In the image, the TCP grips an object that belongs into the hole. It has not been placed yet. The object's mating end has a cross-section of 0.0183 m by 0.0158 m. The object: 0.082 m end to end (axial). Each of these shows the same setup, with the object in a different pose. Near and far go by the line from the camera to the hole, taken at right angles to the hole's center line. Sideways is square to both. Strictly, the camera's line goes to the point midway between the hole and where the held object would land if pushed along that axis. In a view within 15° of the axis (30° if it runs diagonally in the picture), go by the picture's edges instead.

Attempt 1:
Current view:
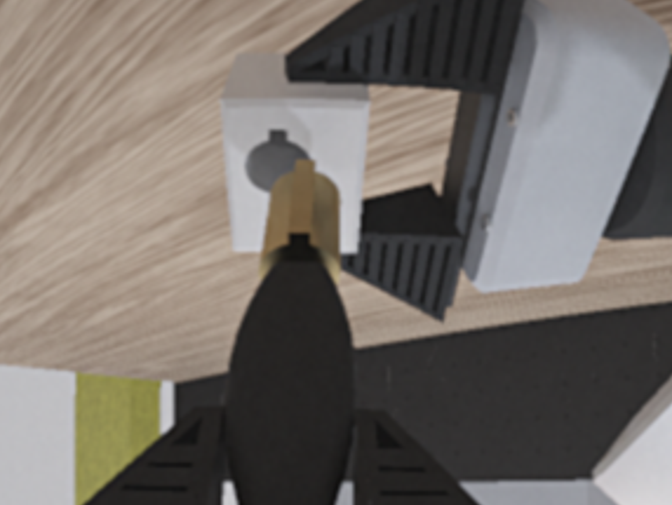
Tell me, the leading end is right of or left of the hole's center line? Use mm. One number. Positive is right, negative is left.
6.8
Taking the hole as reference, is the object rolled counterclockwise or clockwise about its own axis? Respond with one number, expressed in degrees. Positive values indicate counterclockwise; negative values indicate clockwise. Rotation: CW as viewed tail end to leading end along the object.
0.0

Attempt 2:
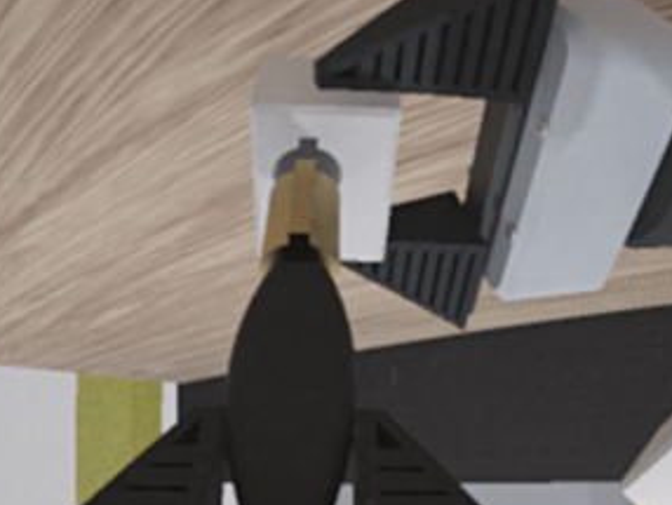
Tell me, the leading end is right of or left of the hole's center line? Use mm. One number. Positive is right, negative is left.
0.0
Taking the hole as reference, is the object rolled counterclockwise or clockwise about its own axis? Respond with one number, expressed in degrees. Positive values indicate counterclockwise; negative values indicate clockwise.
0.0
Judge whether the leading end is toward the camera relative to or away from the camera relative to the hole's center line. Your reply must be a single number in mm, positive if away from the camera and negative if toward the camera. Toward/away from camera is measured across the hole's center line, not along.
0.0

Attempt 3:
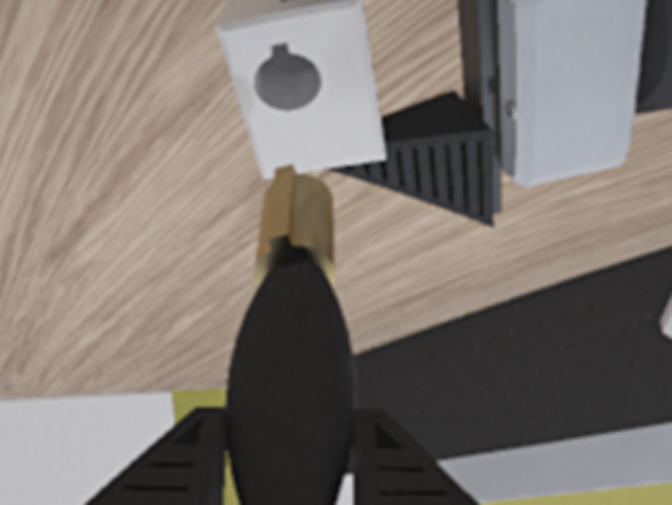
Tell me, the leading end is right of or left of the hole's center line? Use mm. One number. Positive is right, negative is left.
4.6
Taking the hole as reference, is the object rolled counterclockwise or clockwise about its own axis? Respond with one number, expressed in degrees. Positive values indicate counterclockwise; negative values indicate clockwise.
4.9
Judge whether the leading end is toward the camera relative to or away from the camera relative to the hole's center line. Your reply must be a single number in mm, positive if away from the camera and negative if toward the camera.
17.0

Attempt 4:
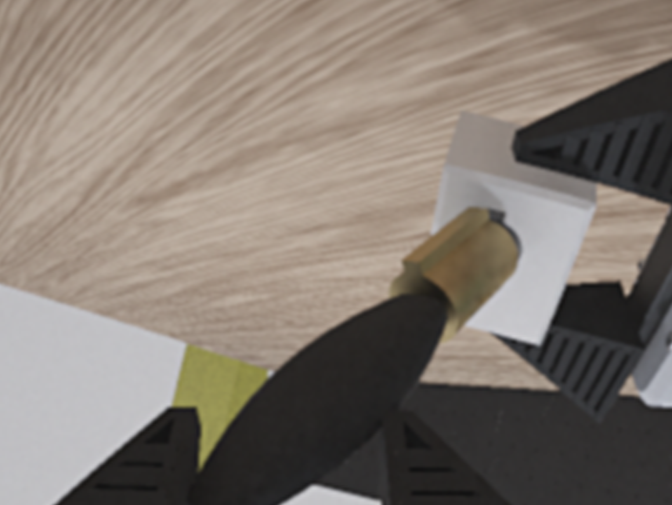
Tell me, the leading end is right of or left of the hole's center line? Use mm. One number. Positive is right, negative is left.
0.2
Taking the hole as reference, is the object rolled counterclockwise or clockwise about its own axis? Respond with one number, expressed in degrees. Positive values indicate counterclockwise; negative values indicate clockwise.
24.8
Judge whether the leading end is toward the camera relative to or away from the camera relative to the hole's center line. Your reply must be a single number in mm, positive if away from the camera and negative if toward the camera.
-2.6

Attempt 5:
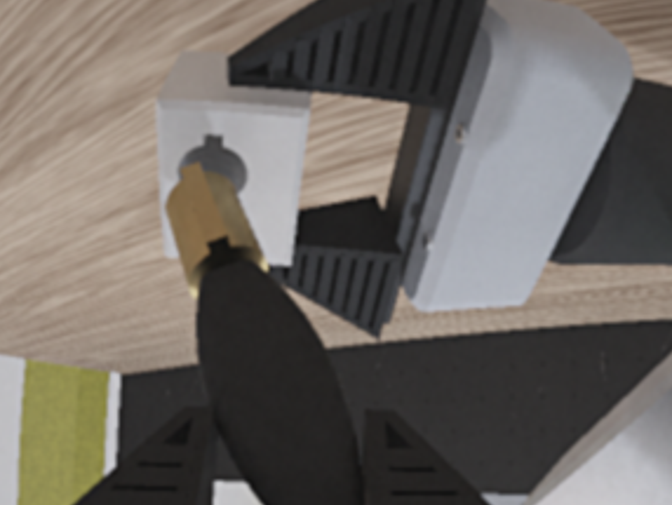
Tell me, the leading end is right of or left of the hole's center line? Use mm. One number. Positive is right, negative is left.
-1.1
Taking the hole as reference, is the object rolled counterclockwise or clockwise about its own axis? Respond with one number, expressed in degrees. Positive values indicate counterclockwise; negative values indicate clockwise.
13.0
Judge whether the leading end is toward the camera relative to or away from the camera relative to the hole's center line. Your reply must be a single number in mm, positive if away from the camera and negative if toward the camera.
1.7

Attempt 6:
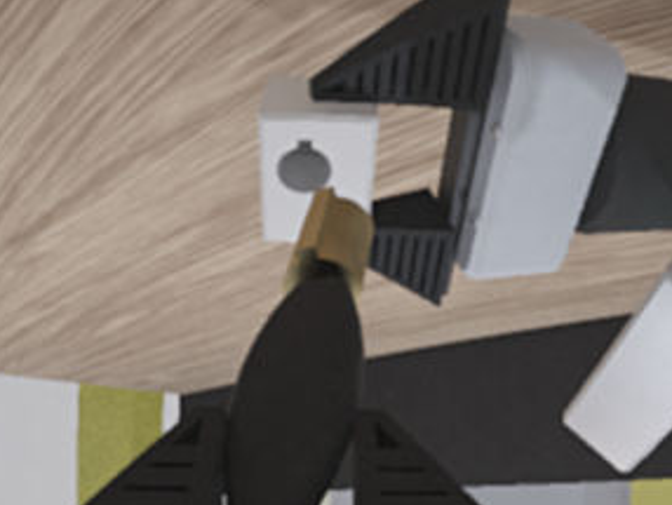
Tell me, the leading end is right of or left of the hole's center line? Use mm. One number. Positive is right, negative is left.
9.5
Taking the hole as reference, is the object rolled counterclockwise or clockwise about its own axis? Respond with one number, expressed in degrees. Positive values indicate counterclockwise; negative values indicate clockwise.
20.5
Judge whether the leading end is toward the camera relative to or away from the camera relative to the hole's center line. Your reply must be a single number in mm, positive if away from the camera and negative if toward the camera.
-11.4

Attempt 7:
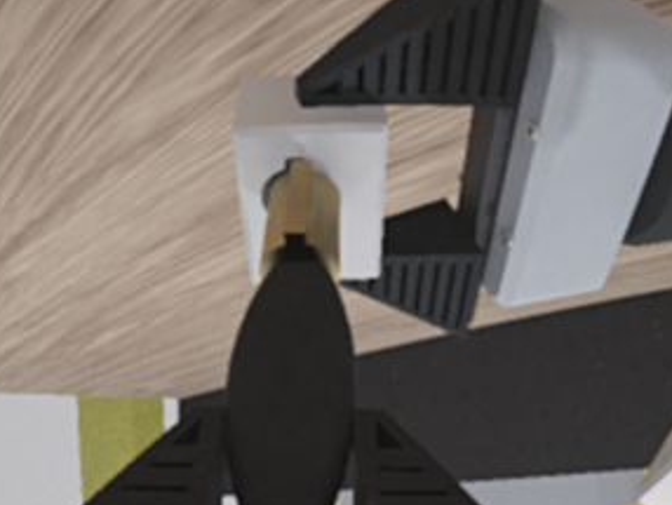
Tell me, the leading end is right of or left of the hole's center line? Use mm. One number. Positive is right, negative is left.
2.1
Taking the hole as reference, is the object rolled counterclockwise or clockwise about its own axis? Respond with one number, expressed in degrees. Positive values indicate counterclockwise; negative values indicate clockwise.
2.3
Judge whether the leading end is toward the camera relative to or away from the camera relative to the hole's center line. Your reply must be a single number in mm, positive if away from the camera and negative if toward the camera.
-1.3

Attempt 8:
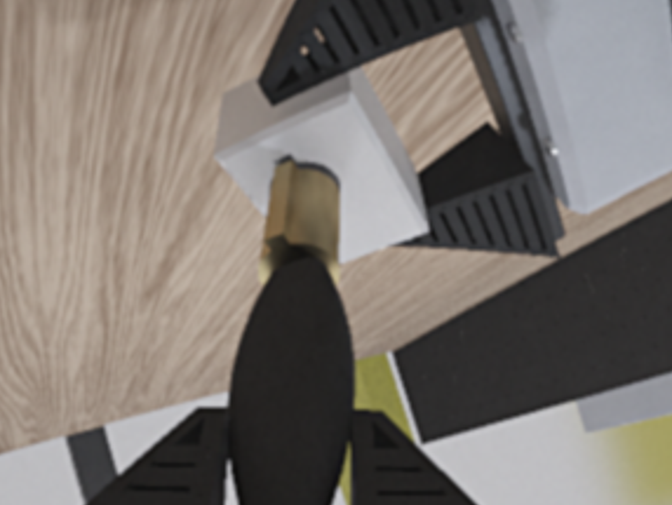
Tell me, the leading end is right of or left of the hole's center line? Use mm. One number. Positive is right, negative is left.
0.0
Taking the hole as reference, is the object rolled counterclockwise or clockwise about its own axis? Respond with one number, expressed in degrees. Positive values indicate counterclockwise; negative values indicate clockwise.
-1.8
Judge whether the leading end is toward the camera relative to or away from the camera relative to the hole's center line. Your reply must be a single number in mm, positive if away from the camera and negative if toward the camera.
0.0
